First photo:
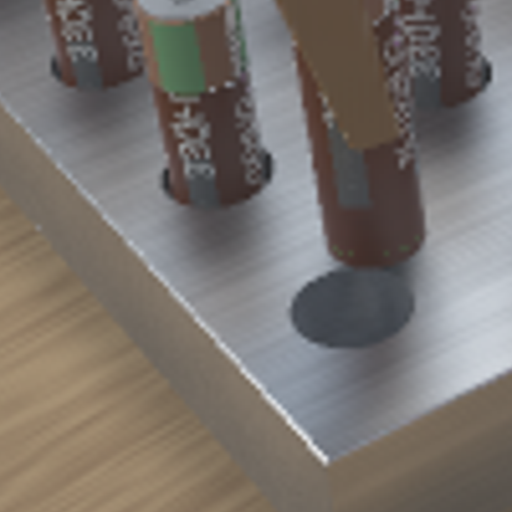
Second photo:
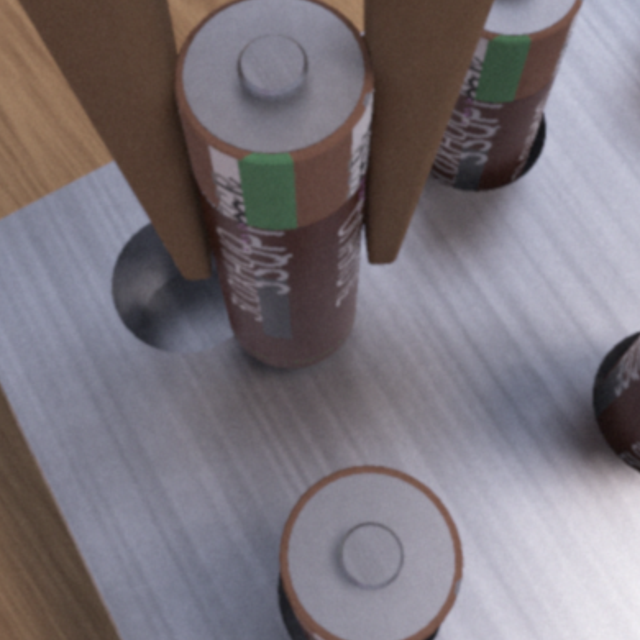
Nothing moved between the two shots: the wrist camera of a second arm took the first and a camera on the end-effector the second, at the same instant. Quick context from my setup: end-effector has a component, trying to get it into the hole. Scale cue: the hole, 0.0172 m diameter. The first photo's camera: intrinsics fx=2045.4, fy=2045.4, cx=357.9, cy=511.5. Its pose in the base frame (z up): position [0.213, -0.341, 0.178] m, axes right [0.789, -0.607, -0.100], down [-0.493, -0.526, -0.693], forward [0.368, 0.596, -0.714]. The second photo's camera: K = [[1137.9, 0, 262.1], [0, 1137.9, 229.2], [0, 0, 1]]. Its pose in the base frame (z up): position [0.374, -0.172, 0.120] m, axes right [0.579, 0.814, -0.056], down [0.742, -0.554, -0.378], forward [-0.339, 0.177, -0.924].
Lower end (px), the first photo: (376, 239)
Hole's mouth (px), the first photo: (352, 307)
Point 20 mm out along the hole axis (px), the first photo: (336, 189)
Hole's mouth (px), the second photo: (185, 280)
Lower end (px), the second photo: (291, 307)
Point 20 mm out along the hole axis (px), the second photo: (161, 212)
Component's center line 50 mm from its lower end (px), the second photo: (273, 71)
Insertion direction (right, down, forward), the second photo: [0.06, 0.38, 0.92]
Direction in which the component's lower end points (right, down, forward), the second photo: [0.05, 0.40, 0.92]
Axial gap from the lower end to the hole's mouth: 2 mm
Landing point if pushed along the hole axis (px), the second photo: (292, 312)
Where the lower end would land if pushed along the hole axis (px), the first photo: (377, 248)
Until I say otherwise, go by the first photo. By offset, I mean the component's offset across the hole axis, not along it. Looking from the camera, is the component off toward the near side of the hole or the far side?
Far side
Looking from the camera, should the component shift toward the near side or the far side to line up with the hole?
Near side
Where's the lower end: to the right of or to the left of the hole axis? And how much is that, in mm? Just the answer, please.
Right, 4 mm
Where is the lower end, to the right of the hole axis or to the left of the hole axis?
Right
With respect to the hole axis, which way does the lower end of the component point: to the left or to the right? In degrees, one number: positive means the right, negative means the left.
+1.1
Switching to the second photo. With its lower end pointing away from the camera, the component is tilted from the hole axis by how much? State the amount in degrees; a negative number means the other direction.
-1.0
